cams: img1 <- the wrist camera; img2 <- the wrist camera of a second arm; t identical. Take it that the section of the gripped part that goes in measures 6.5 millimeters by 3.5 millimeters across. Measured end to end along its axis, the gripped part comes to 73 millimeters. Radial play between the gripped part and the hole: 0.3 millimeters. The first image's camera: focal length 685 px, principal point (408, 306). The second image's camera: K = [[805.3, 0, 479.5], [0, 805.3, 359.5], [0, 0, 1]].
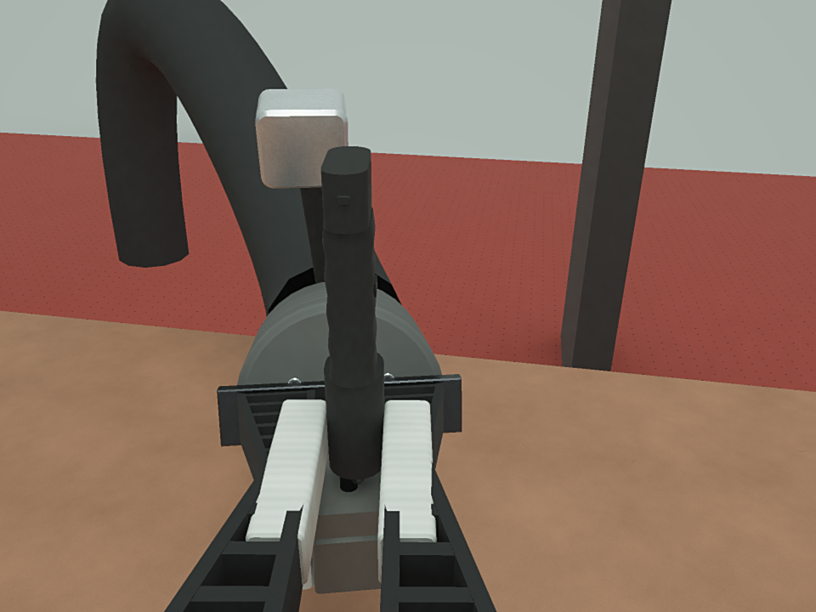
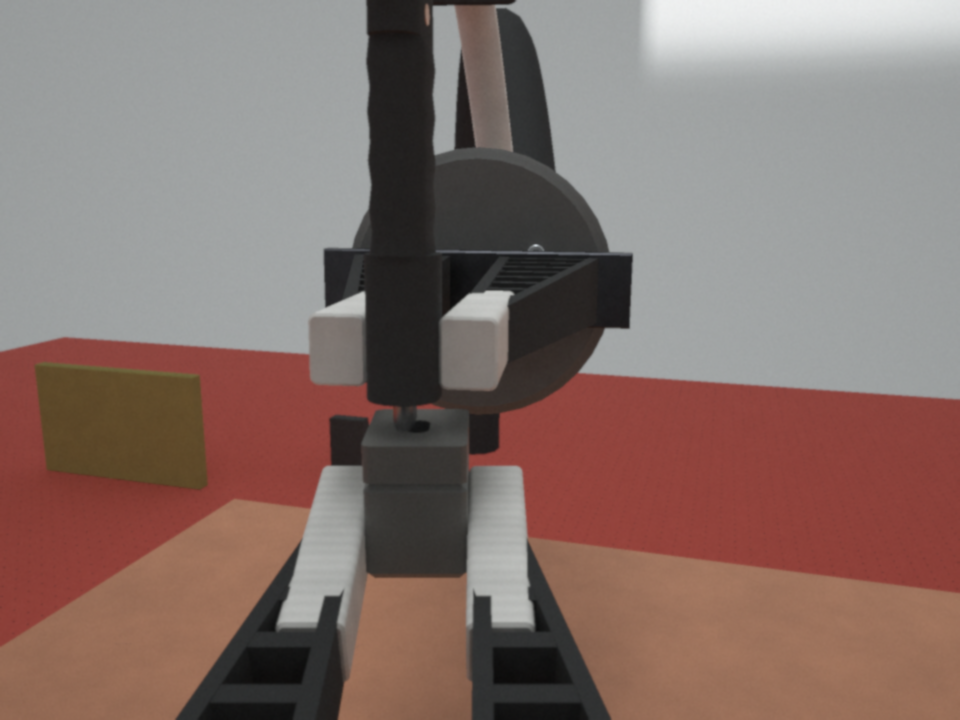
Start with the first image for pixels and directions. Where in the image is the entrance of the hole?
(348, 481)
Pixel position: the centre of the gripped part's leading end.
(358, 476)
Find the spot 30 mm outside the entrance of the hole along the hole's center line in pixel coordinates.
(344, 365)
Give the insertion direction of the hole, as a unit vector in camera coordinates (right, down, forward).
[-0.01, 0.91, 0.42]
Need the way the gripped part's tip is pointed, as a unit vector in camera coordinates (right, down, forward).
[-0.01, 0.89, 0.46]
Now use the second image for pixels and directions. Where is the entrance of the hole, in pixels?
(418, 426)
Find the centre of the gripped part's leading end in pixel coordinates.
(405, 427)
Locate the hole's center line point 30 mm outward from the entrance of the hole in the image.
(415, 251)
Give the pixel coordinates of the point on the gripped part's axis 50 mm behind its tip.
(402, 123)
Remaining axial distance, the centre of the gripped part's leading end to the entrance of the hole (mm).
0.2 mm
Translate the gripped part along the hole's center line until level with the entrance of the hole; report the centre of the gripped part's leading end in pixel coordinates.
(405, 428)
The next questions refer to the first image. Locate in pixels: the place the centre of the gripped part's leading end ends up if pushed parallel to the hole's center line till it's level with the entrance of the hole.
(358, 477)
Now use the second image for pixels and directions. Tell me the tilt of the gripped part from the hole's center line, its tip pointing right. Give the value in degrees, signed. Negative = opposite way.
-0.7
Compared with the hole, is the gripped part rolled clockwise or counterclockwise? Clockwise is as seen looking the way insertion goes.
clockwise
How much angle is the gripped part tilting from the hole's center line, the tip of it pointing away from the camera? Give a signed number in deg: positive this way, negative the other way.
-2.2
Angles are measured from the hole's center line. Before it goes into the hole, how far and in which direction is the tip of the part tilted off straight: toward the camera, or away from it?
2.2° toward the camera
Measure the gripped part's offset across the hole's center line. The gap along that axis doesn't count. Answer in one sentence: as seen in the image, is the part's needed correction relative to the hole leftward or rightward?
Its needed correction is rightward.
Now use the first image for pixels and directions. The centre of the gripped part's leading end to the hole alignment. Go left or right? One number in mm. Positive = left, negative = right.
2.1
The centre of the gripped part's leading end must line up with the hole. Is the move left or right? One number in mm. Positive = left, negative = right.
2.1
